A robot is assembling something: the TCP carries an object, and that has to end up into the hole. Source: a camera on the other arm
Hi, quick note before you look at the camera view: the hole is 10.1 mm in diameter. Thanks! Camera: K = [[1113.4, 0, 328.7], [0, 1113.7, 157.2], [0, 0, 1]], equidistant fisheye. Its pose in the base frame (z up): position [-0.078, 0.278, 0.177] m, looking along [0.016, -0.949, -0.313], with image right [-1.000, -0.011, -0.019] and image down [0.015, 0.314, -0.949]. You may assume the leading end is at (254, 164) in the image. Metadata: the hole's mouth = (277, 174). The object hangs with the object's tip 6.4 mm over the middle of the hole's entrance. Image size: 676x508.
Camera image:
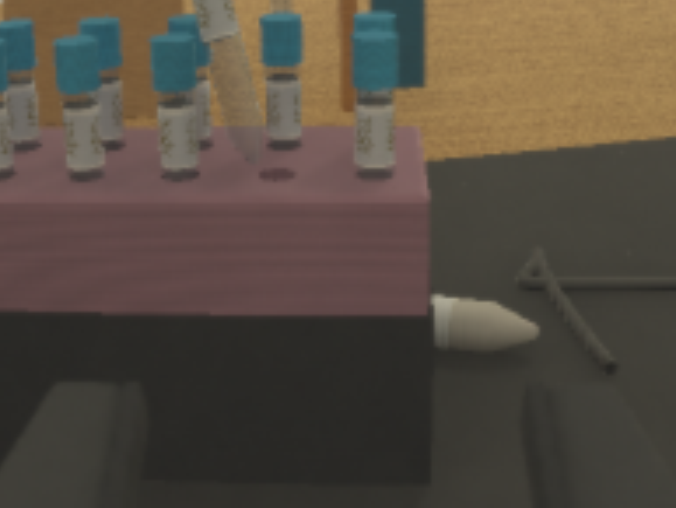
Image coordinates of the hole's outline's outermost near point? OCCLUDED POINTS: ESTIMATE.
(277, 181)
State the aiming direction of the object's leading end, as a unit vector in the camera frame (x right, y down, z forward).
[0.25, 0.97, 0.05]
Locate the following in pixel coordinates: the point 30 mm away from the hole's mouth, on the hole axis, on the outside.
(273, 61)
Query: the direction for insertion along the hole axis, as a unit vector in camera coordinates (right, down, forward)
[0.02, 0.95, 0.31]
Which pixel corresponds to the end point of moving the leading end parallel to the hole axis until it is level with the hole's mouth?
(255, 189)
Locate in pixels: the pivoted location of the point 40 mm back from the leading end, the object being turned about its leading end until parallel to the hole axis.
(248, 4)
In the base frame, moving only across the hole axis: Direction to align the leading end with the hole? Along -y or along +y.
-y
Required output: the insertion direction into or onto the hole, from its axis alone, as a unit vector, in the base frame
[0.00, 0.00, -1.00]
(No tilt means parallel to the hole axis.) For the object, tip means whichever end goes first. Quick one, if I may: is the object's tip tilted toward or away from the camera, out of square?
Toward
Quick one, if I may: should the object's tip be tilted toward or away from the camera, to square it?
Away
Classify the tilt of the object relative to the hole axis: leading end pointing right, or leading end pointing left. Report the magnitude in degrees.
right, 12°
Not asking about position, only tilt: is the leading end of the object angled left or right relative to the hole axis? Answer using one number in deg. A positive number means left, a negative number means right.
-12
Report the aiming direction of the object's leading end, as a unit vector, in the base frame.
[-0.24, 0.25, -0.94]
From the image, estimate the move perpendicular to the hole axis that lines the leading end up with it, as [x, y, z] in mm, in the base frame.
[-4.8, -10.6, 0.0]
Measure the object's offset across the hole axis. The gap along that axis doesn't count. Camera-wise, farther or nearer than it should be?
Nearer
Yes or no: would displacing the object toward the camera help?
No
